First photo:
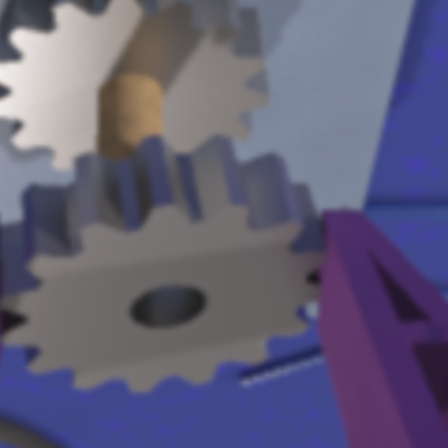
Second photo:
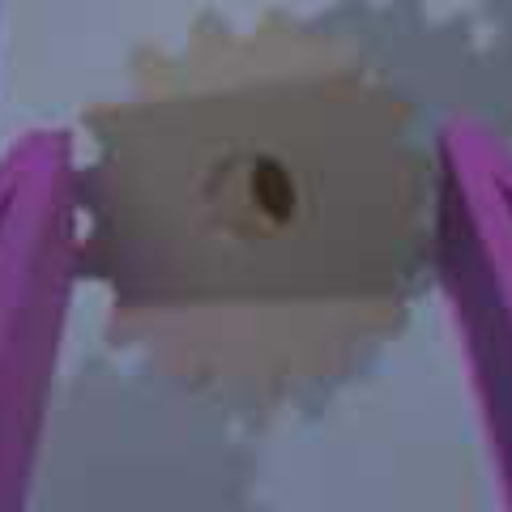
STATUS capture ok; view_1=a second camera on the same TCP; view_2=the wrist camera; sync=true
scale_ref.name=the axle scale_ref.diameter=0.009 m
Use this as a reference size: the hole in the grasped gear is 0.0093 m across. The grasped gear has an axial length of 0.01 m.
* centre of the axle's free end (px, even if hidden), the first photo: [128, 213]
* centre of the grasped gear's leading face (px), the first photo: [157, 237]
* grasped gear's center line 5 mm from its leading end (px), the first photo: [162, 272]
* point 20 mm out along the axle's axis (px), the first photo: [127, 360]
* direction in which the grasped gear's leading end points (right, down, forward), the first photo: [-0.15, -0.67, 0.73]
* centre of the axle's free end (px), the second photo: [290, 182]
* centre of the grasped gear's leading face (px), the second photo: [260, 200]
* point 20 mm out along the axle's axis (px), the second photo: [297, 173]
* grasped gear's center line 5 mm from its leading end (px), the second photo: [254, 199]
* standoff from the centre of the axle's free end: 5.1 mm
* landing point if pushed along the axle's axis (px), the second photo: [259, 201]
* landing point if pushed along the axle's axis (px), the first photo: [156, 203]
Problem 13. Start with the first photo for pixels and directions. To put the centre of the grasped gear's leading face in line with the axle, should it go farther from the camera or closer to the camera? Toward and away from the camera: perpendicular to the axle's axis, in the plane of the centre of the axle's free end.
farther
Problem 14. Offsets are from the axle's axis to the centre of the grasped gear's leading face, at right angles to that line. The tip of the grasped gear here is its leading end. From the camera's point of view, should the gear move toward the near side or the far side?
Toward the far side.
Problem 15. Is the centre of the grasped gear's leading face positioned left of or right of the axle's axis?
right
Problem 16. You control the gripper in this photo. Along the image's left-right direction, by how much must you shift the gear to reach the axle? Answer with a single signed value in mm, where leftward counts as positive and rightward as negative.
+3.5 mm
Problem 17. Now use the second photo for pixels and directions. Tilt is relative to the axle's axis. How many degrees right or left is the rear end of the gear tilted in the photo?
7° left.
